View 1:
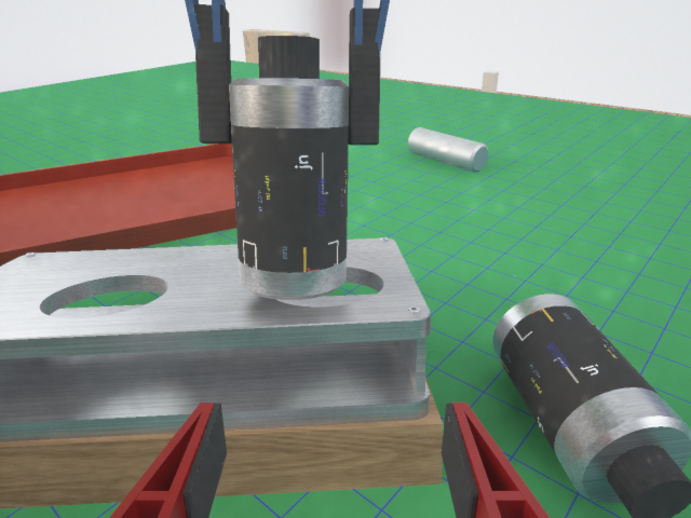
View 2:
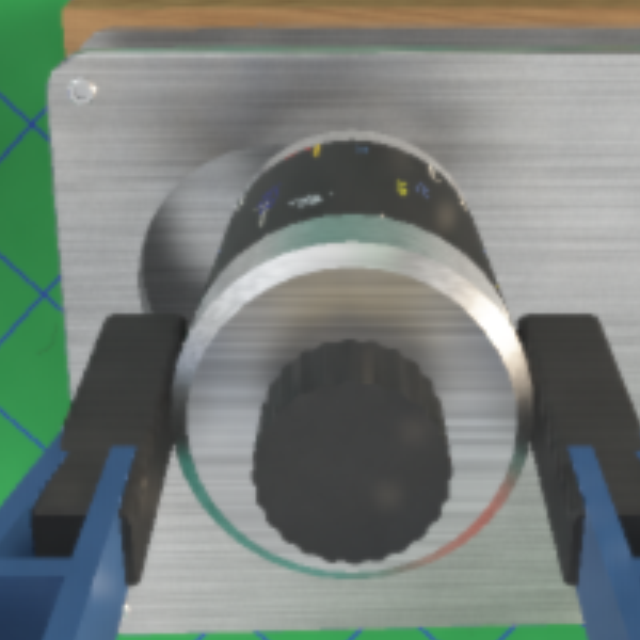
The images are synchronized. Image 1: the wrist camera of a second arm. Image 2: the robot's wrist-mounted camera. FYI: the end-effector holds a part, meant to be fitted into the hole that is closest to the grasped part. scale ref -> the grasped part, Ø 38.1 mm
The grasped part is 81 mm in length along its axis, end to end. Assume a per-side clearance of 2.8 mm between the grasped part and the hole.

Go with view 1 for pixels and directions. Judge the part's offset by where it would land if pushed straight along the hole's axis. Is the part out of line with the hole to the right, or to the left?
left
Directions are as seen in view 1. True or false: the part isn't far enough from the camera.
True
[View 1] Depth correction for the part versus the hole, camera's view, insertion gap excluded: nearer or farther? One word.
farther
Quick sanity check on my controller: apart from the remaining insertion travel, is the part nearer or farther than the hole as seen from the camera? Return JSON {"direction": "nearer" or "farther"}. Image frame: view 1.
{"direction": "nearer"}
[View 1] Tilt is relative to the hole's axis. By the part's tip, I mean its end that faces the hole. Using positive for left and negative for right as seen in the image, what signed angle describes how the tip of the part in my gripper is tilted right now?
3°
